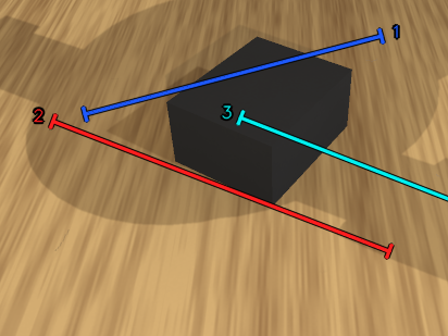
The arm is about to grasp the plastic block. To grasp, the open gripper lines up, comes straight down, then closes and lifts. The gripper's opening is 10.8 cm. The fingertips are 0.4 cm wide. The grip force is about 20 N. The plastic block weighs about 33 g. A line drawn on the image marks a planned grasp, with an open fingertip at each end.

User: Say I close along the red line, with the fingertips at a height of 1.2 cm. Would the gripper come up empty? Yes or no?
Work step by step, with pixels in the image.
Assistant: Open fingertips: (53, 121) and (389, 251)
Way in: clear.
Between the pads: nothing. They close 0.8 cm to the side of it.
Answer: Yes
